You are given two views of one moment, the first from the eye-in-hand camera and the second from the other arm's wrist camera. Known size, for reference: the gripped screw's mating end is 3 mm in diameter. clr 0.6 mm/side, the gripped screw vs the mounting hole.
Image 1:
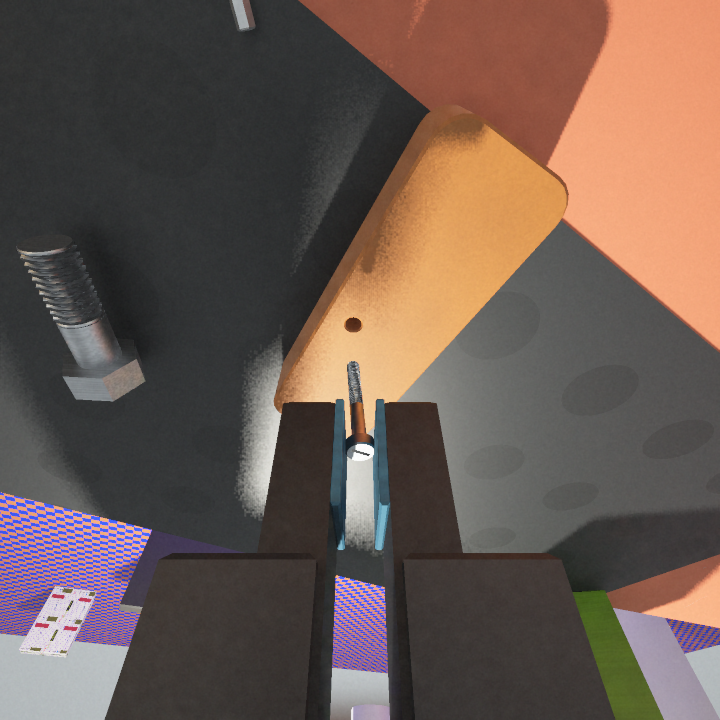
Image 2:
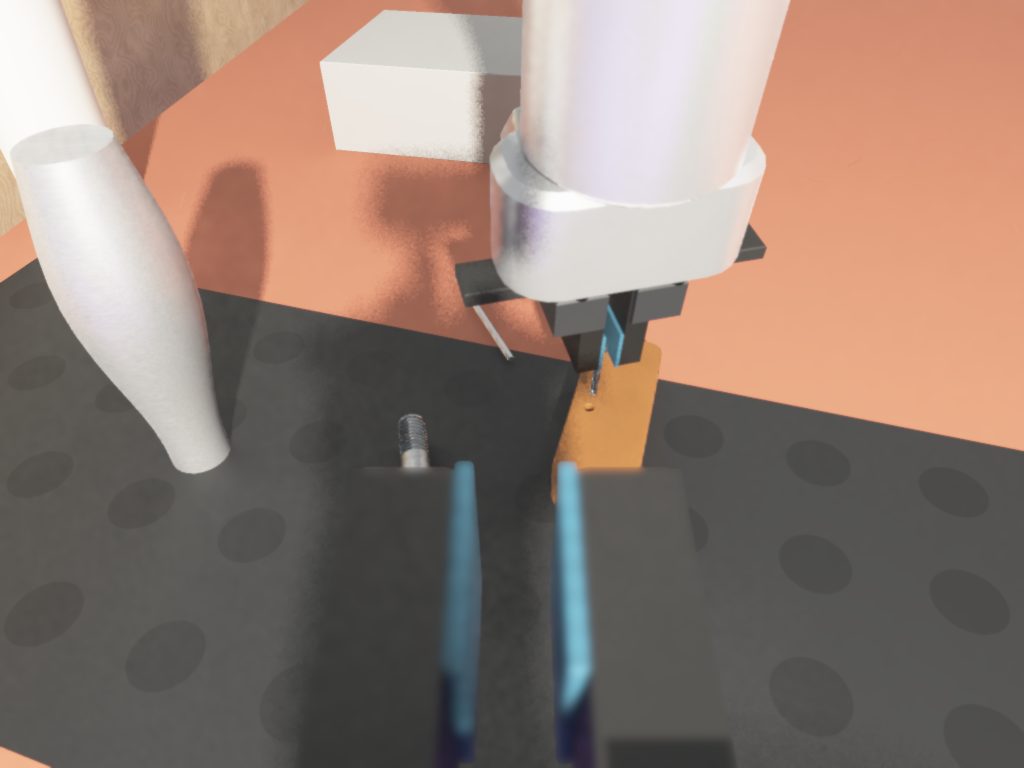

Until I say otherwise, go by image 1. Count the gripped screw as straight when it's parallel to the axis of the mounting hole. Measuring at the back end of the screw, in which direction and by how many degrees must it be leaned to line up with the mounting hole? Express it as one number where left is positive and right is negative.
+4°
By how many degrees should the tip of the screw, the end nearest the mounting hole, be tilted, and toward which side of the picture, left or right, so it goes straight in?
4° to the right
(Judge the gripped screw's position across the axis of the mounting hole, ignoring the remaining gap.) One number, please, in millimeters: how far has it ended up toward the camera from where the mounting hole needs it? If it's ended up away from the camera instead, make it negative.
-3.7 mm
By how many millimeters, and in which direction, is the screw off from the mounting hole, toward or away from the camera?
3.7 mm away from the camera
